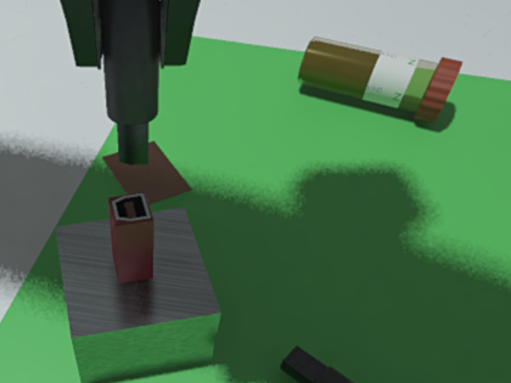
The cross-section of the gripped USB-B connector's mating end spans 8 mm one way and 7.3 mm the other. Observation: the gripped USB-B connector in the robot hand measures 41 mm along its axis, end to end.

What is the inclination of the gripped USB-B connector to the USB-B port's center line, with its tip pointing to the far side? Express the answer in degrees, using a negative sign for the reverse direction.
0

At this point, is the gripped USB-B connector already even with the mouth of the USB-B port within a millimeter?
No

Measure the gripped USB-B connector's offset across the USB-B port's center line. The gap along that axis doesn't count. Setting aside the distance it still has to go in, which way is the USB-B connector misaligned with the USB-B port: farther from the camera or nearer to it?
Nearer

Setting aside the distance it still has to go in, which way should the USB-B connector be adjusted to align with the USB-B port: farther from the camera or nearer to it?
Farther

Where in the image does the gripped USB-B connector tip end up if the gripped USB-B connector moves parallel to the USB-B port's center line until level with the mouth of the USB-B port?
[134, 212]

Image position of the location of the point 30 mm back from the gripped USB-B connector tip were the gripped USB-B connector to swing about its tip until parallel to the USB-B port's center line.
[130, 30]

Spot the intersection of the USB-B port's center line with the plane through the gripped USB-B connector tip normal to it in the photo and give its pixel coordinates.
[128, 150]

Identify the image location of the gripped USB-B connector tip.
[133, 155]

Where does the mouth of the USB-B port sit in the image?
[130, 207]

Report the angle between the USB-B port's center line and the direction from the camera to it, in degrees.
47°

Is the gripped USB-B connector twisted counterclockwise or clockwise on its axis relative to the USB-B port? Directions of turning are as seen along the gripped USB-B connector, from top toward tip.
Clockwise

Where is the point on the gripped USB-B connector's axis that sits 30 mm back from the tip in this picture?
[130, 30]
